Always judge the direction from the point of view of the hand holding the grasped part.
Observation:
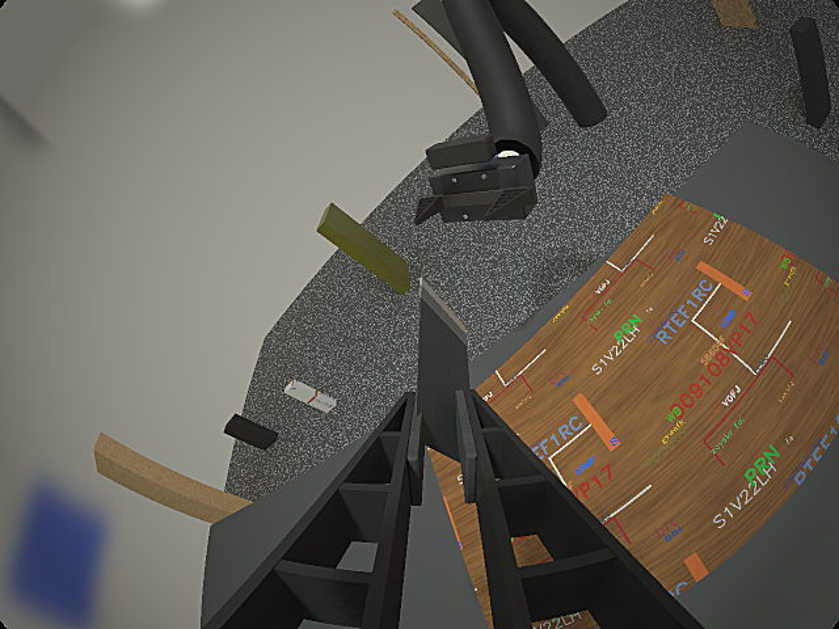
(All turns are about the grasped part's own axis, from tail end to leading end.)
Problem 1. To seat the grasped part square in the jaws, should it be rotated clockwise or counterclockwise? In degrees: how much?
Clockwise, 32°
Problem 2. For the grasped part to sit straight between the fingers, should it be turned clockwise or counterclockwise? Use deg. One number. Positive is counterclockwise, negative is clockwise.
-32
